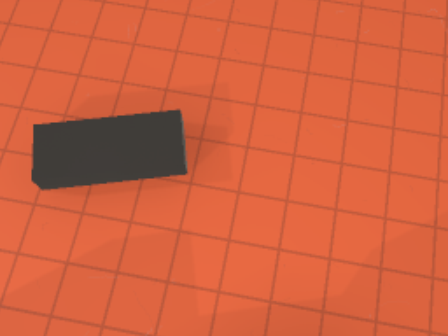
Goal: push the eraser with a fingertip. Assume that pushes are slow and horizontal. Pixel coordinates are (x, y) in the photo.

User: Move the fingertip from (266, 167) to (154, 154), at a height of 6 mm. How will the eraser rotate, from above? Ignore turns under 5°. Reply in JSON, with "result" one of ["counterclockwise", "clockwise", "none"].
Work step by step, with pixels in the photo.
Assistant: In the photo, it goes mostly left.
The center of mass is at (111, 149).
The push's line passes through the center of mass.
Pushing left, through the center of mass, slides it with almost no turn.
Answer: {"result": "none"}
